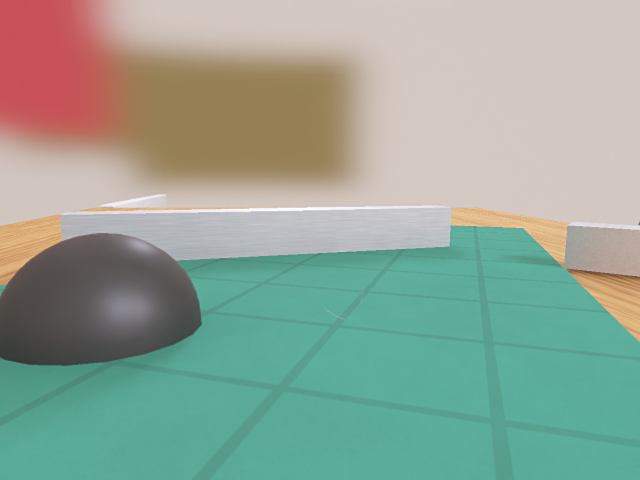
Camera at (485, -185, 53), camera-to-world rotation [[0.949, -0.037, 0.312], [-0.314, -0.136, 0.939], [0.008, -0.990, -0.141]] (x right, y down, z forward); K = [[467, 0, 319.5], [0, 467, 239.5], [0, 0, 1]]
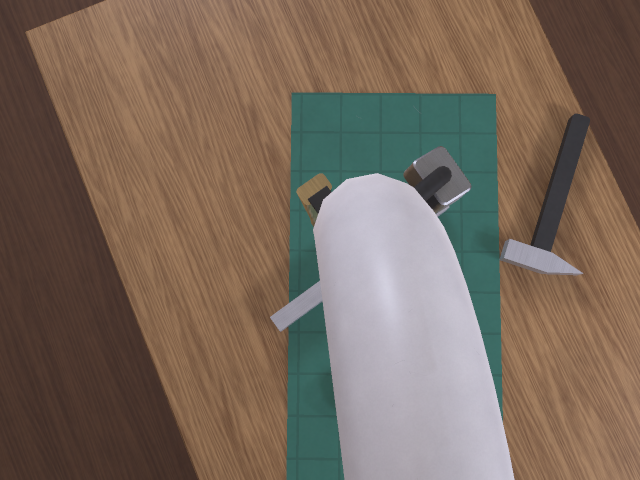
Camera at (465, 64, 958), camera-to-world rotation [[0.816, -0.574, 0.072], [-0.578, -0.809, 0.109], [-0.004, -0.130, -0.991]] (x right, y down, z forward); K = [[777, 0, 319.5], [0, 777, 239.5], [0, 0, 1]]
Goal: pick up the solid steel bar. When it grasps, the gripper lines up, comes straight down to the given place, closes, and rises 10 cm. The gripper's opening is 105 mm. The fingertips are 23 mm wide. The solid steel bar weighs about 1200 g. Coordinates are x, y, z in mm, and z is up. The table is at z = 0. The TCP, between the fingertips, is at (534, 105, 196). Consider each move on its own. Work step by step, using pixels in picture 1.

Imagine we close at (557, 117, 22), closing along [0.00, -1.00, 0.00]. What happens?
Open fingertips: (263, 212) and (301, 228)
Their height above the table: 22 mm
Way in: clear.
The fingers overlap it by 7 mm from their tips.
Width at the pads: 20 mm
Once gripped, the pads press on it head-on.
Weight: about 1200 g
Center of mass: (278, 231), 0 mm horizontally from the middle of where it's gripped
The pads can hold that.
Answer: It's held firmly, and lifts cleanly.

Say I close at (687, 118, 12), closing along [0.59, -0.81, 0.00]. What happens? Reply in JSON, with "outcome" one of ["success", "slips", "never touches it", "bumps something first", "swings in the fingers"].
Open fingertips: (385, 223) and (520, 234)
Their height above the table: 12 mm
Way in: clear.
The fingers overlap it by 17 mm from their tips.
They meet a corner or a slope.
That's too steep for friction to hold.
Answer: {"outcome": "slips"}

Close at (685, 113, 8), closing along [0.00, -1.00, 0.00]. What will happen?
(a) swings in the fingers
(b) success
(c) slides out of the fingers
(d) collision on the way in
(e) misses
Open fingertips: (412, 227) and (494, 245)
Their height above the table: 8 mm
Way in: clear.
The fingers overlap it by 21 mm from their tips.
Width at the pads: 20 mm
Once gripped, the pads press on it head-on.
Weight: about 1200 g
Center of mass: (278, 231), 124 mm horizontally from the middle of where it's gripped
That's more twist than the pads can resist.
Answer: a

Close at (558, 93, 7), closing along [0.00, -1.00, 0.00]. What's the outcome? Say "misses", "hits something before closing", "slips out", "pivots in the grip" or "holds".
Open fingertips: (270, 236) and (315, 262)
Their height above the table: 7 mm
Way in: clear.
The fingers overlap it by 22 mm from their tips.
Width at the pads: 20 mm
Once gripped, the pads press on it head-on.
Weight: about 1200 g
Center of mass: (278, 231), 1 mm horizontally from the middle of where it's gripped
The pads can hold that.
Answer: holds
